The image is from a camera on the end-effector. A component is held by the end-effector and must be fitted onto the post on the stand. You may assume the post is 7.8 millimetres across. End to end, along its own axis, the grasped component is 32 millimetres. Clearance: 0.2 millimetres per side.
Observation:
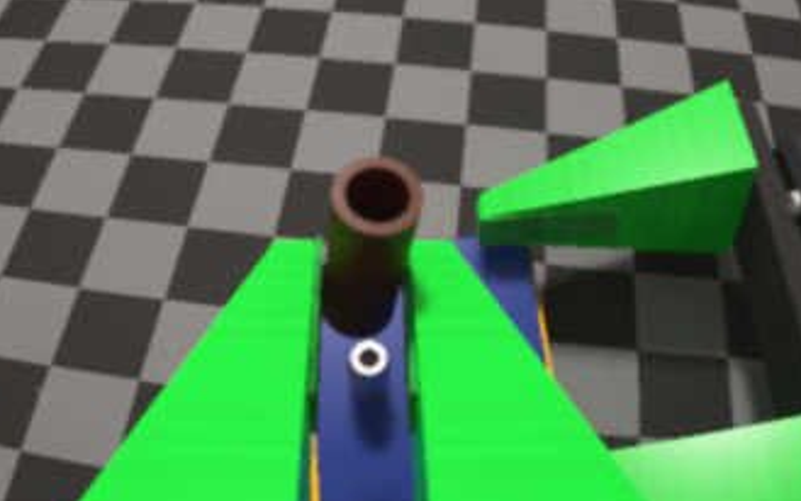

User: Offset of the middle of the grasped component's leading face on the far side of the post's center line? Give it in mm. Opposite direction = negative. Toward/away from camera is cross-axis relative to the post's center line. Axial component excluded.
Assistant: -0.4

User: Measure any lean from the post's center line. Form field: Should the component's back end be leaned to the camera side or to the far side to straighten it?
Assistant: The back end should be leaned 1.9° to the camera side.

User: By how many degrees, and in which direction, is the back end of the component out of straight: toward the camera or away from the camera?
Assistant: 1.9°, away from the camera
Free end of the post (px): (369, 357)
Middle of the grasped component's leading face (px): (357, 306)
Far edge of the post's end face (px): (369, 341)
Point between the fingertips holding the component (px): (362, 258)
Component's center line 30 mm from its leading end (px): (376, 202)
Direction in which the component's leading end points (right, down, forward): [-0.08, 0.53, 0.84]
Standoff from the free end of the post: 24.0 mm
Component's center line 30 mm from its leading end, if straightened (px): (356, 208)
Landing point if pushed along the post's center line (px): (358, 360)
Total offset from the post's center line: 1.9 mm
